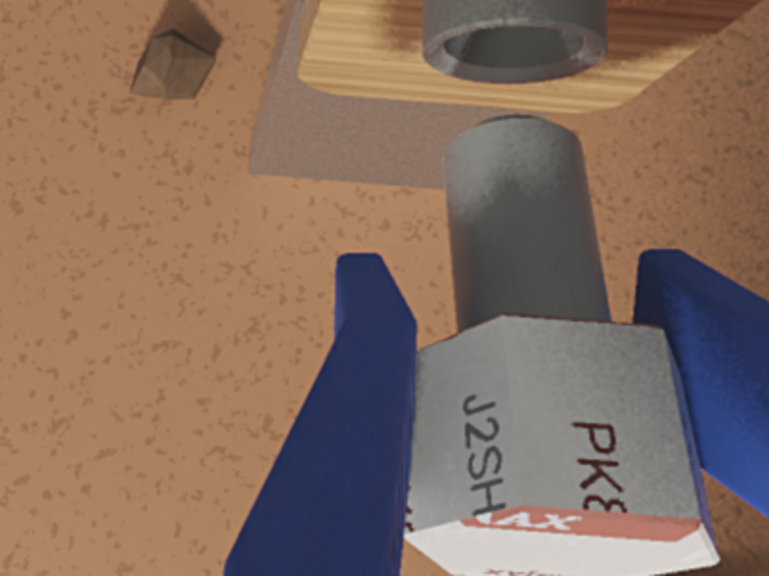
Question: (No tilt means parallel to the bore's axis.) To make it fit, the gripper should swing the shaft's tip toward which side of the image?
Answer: Right

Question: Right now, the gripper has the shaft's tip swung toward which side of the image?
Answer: Left

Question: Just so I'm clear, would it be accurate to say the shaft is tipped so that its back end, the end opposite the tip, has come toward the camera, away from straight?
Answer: Yes

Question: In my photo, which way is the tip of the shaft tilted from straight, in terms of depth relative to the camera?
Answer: Away from the camera
